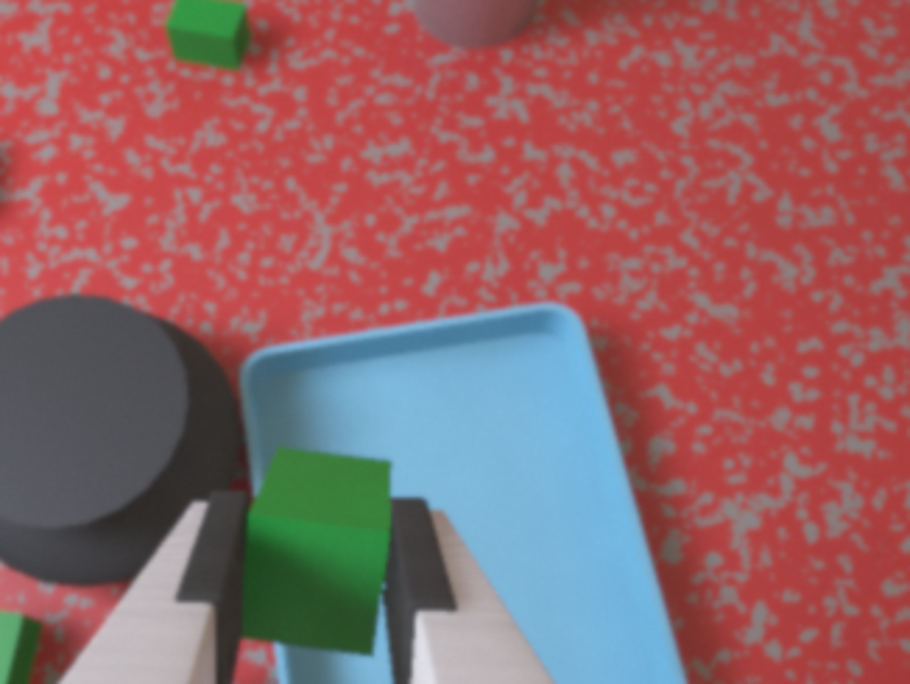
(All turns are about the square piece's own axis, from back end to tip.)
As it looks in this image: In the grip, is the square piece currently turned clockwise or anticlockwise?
Clockwise
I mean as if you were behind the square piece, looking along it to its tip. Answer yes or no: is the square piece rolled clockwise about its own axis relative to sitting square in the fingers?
Yes
